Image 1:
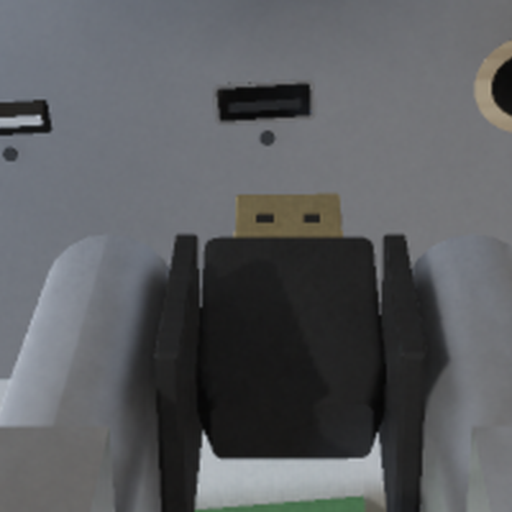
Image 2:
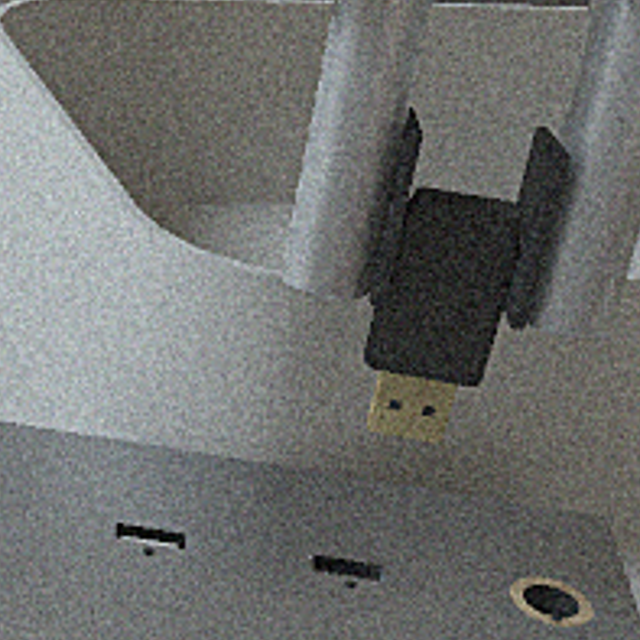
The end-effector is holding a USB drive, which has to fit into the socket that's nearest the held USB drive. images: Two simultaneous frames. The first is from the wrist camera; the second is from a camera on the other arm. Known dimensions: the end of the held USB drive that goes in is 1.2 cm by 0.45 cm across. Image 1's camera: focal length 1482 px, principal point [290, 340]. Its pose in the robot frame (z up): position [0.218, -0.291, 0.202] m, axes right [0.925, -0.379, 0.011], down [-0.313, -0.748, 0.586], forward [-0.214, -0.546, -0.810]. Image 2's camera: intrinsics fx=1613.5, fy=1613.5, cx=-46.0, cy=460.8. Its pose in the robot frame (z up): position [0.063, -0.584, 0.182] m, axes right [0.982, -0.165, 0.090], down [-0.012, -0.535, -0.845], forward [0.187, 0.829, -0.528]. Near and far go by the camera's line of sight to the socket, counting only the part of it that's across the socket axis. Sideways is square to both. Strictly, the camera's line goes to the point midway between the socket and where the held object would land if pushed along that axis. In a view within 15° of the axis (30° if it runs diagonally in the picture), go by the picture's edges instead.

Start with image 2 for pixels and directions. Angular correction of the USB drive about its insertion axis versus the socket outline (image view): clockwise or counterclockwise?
counterclockwise

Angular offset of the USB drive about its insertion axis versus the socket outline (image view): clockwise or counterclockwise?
clockwise

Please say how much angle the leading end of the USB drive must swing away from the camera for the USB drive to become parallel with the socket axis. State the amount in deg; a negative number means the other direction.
0

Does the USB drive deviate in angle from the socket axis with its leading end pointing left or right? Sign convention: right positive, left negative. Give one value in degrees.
0
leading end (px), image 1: [287, 209]
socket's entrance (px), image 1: [264, 102]
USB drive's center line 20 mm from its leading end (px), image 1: [289, 307]
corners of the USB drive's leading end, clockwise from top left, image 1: [236, 193], [339, 192], [339, 225], [236, 226]
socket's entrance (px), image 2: [348, 568]
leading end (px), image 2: [403, 431]
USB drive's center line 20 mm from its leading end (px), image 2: [433, 323]
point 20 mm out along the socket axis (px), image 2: [374, 471]
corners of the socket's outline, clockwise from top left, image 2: [312, 554], [383, 566], [385, 582], [313, 570]
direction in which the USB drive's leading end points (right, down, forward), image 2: [-0.09, 0.84, 0.53]
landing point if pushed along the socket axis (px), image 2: [365, 570]
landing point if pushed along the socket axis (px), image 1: [285, 99]

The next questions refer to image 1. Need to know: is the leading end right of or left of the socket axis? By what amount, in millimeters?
3 mm right

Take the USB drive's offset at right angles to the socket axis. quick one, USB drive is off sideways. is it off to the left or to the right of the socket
to the right
